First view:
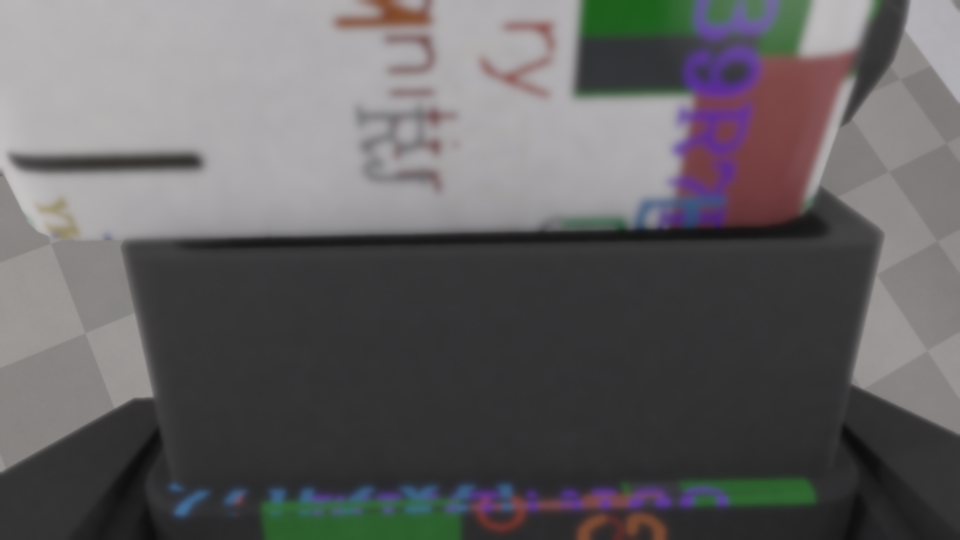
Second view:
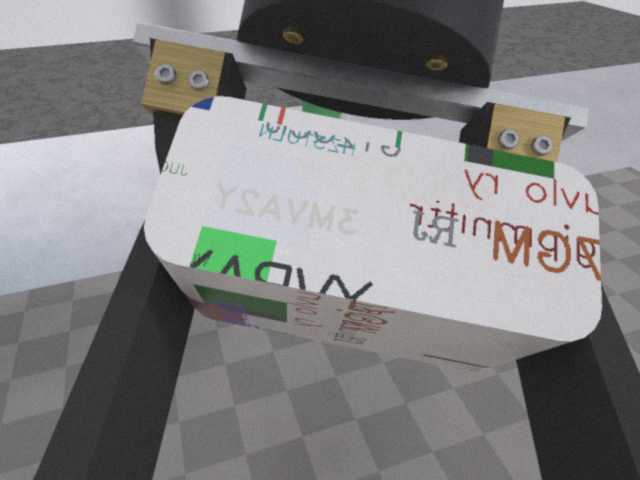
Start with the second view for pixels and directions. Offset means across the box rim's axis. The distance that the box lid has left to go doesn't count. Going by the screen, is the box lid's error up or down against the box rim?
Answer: The error is down on the screen.
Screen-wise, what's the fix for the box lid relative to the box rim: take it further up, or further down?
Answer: Take it further up on the screen.
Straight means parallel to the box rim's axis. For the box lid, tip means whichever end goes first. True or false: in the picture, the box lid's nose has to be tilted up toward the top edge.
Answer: True
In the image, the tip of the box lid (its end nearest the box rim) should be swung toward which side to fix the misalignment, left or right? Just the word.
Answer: right
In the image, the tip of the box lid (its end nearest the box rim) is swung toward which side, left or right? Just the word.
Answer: left
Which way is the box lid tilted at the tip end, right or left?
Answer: Left
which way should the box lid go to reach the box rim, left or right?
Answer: left
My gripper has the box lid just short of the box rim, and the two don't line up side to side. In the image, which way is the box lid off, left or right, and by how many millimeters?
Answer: Right, 5 mm
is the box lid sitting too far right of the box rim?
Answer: yes
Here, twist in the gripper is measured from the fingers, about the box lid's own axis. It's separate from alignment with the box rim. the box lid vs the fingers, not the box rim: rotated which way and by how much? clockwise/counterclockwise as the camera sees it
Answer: clockwise, 7°
